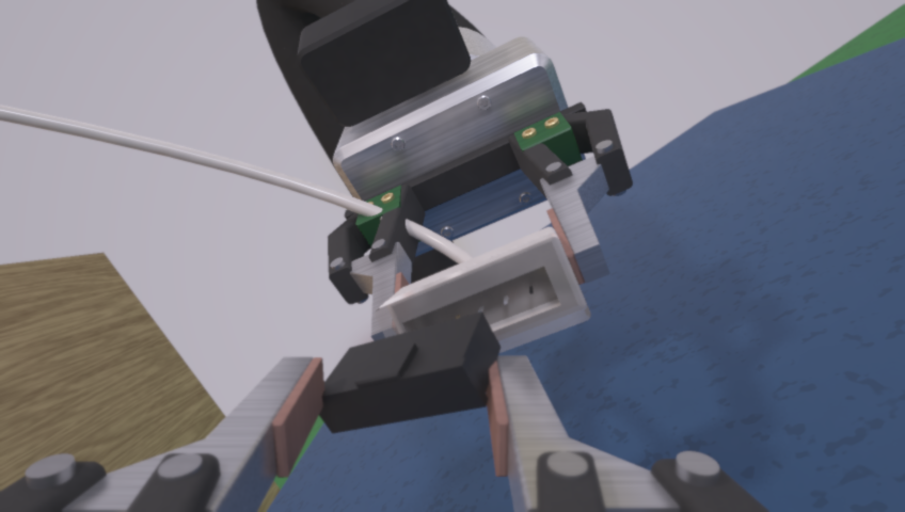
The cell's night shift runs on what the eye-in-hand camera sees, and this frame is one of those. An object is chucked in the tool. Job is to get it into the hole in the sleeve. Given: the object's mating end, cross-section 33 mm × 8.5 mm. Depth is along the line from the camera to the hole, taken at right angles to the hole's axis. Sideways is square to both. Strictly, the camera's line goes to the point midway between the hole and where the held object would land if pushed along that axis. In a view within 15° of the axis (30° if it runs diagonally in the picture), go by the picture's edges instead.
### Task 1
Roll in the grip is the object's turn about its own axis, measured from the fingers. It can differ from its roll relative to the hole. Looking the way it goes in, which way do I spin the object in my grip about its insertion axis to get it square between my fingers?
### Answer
Clockwise
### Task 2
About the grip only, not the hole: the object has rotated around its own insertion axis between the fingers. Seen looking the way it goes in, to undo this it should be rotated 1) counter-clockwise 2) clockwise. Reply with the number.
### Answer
2
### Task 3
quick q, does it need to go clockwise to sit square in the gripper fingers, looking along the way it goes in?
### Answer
yes
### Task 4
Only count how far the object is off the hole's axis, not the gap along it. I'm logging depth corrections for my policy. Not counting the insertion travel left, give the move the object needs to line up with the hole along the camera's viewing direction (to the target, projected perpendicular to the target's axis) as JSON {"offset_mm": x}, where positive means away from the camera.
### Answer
{"offset_mm": -9.4}
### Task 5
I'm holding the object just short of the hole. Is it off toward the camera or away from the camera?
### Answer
It's off away from the camera.
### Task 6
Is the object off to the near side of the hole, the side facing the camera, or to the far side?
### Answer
far
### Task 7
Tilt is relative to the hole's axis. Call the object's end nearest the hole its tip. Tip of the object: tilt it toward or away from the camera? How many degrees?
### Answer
Away, 22°
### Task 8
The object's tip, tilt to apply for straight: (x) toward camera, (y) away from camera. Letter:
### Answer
y
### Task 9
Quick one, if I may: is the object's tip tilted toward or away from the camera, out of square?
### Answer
Toward
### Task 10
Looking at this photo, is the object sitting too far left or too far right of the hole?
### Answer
It's sitting too far left.
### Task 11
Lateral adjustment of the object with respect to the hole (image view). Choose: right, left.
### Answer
Right
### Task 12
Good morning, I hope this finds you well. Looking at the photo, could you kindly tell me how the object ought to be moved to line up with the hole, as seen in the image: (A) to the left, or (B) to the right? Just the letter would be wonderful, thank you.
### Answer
B
